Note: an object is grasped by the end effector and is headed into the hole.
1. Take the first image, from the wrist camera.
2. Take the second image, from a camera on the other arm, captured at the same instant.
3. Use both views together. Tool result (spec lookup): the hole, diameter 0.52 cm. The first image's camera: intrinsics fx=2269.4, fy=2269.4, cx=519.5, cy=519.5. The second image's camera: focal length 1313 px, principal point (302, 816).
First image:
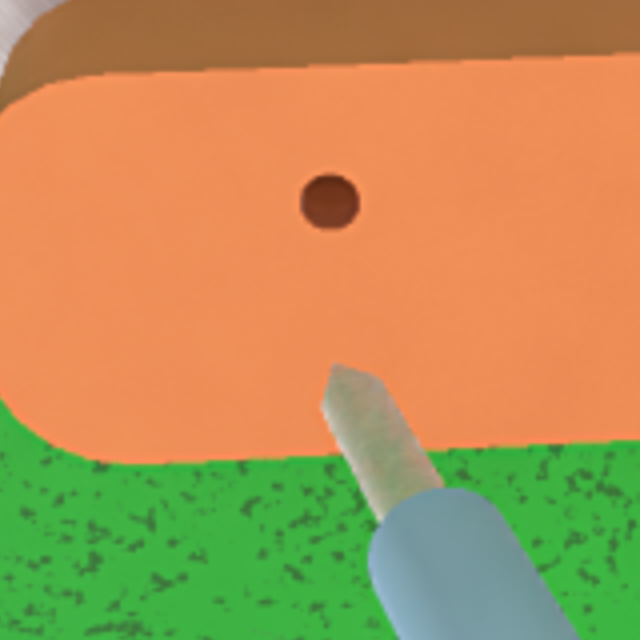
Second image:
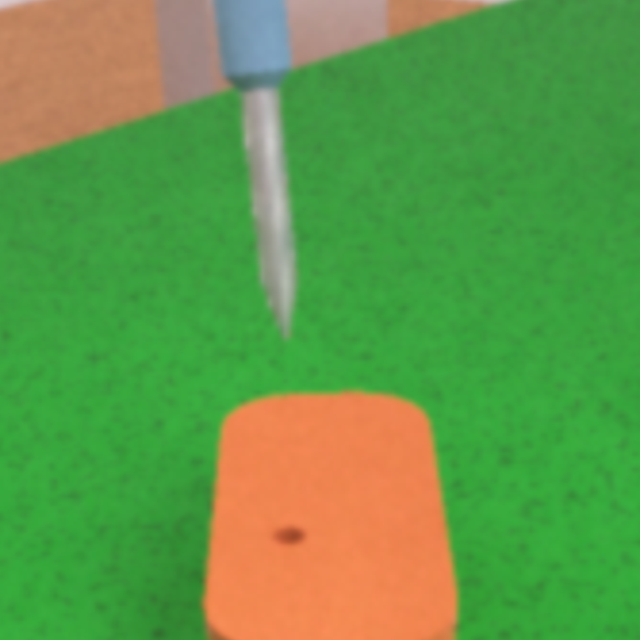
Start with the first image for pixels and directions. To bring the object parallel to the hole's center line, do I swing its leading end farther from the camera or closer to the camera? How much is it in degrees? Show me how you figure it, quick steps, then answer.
Leading end at (335, 367)
30 mm back along its center line: (430, 537)
If it were straight, that would be at (339, 580)
The difference has a component of 35.5 px closer to the camera
At about 13.94 px/mm, that's 35.5 / 13.94 = 2.5 mm
Its tail end leans asin(2.5 / 30) = 5° that way, so its leading end points farther from the camera
Answer: closer, 5°
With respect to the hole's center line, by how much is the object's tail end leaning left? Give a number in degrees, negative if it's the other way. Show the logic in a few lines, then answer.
Leading end at (335, 367)
30 mm back along its center line: (430, 537)
If it were straight, that would be at (339, 580)
The difference has a component of 91.4 px right
At about 16.24 px/mm, that's 91.4 / 16.24 = 5.6 mm
Its tail end leans asin(5.6 / 30) = 11° that way, so its leading end points left
Answer: -11
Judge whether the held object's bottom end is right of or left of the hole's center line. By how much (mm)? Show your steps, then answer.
Leading end at (335, 367), hole at (329, 202)
Gap along the axis ≈ 30.7 mm
Pushed straight in, it lands at (333, 208)
Its miss has a component of 3.0 px right
Scale that way ≈ 11.83 px/mm
Offset = 3.0 / 11.83 = 0.3 mm
Answer: right, 0.3 mm
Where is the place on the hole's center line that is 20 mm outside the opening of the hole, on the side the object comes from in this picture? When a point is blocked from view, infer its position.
(331, 300)
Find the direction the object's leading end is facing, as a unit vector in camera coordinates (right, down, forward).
[-0.27, -0.41, 0.87]
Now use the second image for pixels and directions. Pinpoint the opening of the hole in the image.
(289, 536)
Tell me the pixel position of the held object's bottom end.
(285, 339)
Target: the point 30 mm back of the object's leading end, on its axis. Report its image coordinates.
(259, 93)
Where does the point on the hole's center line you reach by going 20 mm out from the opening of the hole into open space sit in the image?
(284, 413)
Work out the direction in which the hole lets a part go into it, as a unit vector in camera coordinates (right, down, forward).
[0.03, 0.74, 0.67]
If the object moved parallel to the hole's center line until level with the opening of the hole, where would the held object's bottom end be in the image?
(292, 535)
